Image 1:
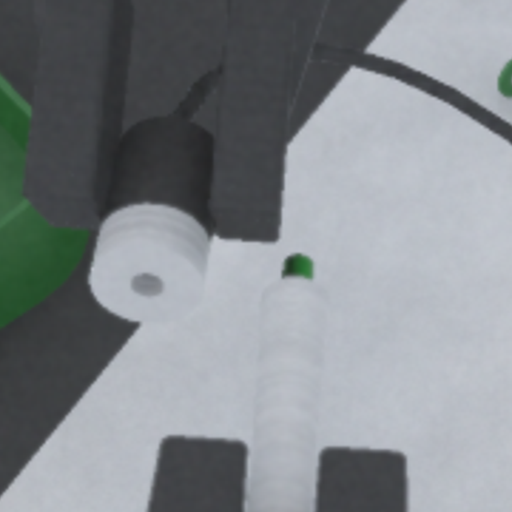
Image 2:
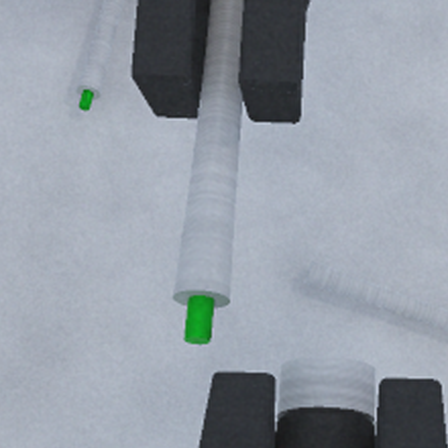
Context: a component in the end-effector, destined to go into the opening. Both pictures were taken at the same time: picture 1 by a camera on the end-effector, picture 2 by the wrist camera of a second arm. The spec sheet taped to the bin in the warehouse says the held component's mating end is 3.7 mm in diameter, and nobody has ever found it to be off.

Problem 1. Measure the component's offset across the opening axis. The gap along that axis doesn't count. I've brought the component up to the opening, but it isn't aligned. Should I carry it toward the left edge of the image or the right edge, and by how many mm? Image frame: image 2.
The right edge, 18.2 mm
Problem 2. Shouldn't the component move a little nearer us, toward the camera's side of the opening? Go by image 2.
No
